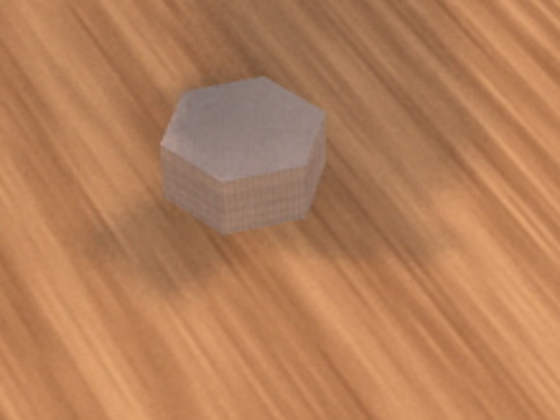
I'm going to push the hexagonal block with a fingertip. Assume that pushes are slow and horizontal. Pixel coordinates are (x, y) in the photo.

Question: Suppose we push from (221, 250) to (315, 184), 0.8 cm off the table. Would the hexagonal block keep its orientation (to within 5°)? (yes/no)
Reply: no
